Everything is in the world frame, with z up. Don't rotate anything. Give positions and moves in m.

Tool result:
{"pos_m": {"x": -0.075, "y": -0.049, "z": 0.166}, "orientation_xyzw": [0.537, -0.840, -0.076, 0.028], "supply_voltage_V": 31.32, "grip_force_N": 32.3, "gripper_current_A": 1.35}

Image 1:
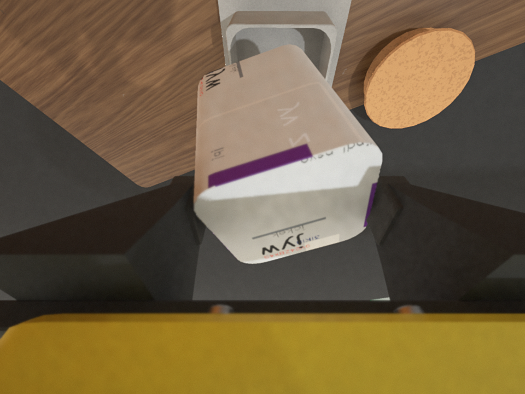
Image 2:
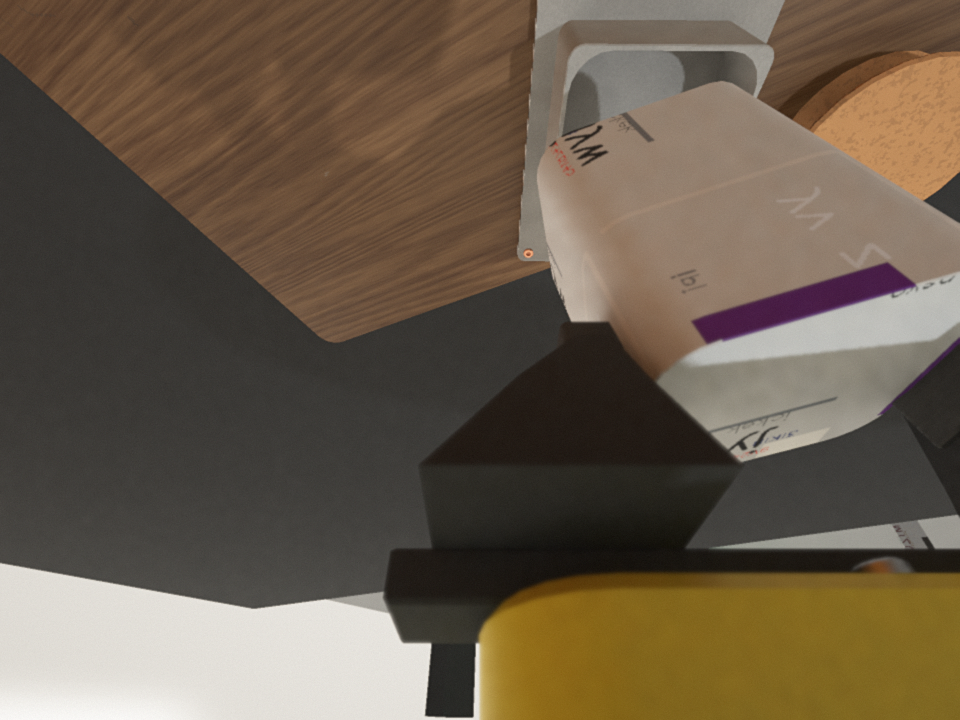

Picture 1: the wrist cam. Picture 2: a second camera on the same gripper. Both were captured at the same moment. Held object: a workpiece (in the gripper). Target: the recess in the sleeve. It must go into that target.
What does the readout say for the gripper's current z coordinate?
0.166
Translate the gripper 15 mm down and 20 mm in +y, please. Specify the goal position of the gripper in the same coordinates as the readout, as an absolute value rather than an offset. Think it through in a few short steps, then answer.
Now at {"x": -0.075, "y": -0.049, "z": 0.166}
Move by {"x": 0.000, "y": 0.020, "z": -0.015}
x: -0.075 + 0.000 = -0.075
y: -0.049 + 0.020 = -0.029
z: 0.166 - 0.015 = 0.151
Final answer: {"x": -0.075, "y": -0.029, "z": 0.151}
